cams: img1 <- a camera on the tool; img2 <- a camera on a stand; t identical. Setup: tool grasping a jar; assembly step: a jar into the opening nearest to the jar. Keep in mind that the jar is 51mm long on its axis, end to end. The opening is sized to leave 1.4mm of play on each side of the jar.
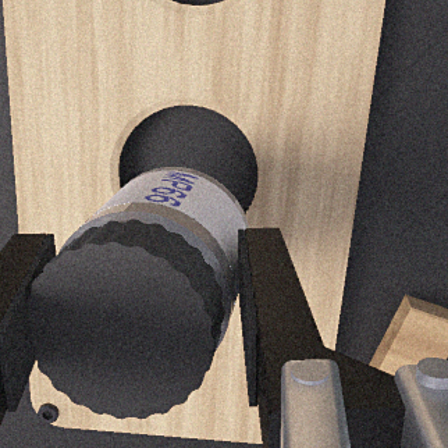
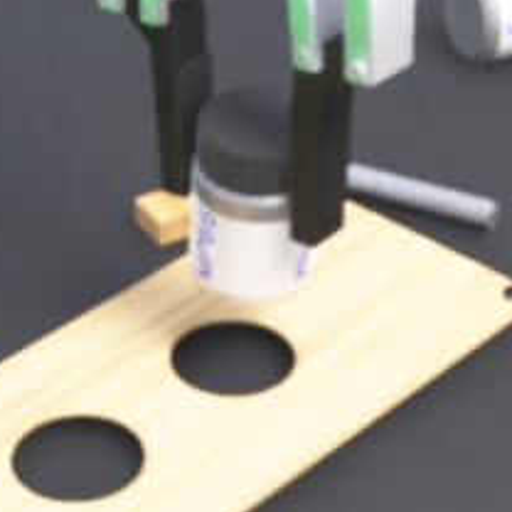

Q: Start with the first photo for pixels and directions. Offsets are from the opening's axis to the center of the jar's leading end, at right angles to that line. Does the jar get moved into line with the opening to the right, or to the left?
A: left

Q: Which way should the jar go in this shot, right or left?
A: It should go left.

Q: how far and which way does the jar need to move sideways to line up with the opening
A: 2.2 mm left

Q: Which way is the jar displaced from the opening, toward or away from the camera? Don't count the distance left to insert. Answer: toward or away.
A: away

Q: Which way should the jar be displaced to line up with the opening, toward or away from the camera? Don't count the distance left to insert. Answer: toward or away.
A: toward

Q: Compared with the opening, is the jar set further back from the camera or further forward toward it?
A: Further back

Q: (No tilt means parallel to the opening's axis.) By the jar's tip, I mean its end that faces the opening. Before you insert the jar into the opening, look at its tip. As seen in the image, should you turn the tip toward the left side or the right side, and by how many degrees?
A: The left side, 6 degrees

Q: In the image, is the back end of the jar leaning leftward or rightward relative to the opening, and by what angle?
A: Leftward, 6°
